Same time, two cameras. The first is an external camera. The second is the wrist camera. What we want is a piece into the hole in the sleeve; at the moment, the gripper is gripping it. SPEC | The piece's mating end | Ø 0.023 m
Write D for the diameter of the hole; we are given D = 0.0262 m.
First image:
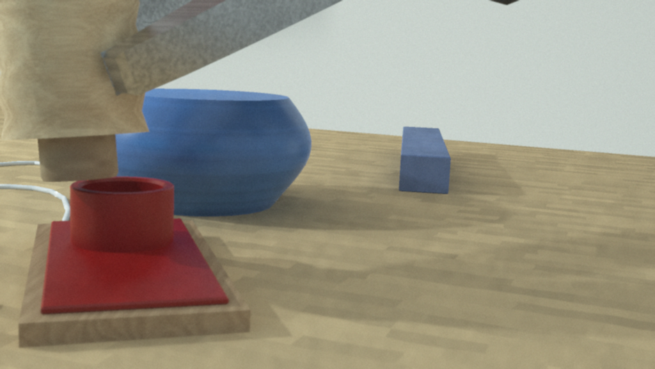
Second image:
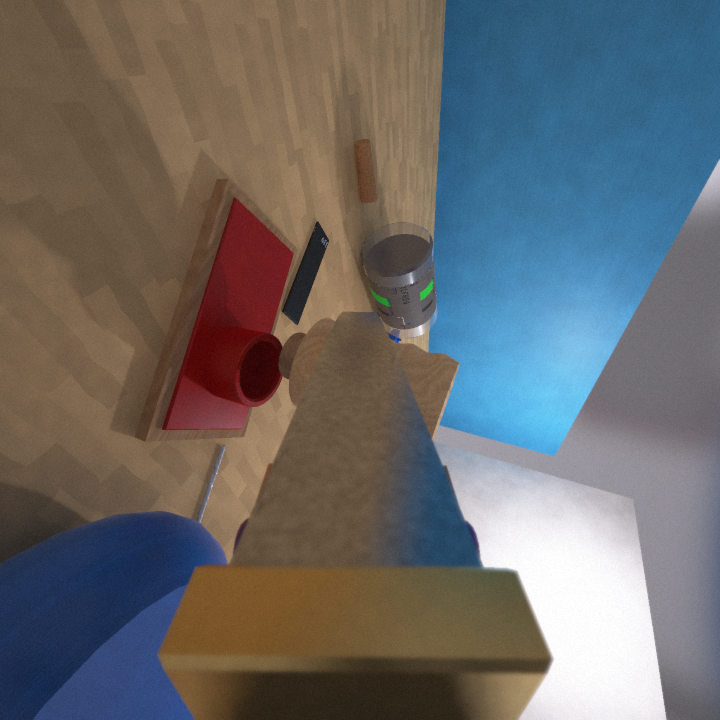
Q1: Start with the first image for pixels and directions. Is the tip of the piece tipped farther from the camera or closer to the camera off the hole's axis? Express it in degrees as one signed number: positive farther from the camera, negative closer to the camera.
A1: -6
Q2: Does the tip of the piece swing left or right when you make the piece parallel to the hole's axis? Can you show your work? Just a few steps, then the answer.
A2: Tip at [80, 178]
50 mm back along its center line: [66, 14]
If it were straight, that would be at [79, 13]
The difference has a component of 12.8 px left
At about 3.49 px/mm, that's 12.8 / 3.49 = 3.7 mm
Its tail end leans asin(3.7 / 50) = 4° that way, so its tip points right
Answer: left
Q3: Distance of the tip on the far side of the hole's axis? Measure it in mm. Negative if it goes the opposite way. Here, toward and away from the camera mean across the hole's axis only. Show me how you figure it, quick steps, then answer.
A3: The first image: tip at [80, 178], hole at [122, 184]
The second image: tip at [292, 354], hole at [262, 370]
Let g be the gap along the axis, d the offset away from the first image's camera, and s the offset to the right in the first image
s ≈ -13.0 mm
In the first image it looks 1.9 mm out along the axis: 0.98 g + 0.17 d = 1.9
In the second image it looks -10.8 mm across the axis (down is positive): 1.0 d - 0.03 s = -10.8
Solving: g = 3.9 mm, d = -11.2 mm
Answer: -11.2
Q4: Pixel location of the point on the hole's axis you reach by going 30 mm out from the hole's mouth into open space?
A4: [122, 92]
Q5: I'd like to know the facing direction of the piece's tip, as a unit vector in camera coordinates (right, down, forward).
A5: [0.05, 0.99, 0.09]
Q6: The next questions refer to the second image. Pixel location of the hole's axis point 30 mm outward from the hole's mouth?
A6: [322, 386]
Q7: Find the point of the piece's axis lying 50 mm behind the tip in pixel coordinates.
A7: [390, 390]
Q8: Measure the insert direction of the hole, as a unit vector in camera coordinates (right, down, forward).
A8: [-0.91, -0.20, 0.36]
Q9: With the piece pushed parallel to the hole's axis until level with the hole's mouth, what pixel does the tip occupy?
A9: [285, 353]
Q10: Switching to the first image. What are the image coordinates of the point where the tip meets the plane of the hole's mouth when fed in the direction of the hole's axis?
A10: [80, 191]
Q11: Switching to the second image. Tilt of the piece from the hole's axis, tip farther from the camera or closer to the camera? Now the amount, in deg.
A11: closer, 4°
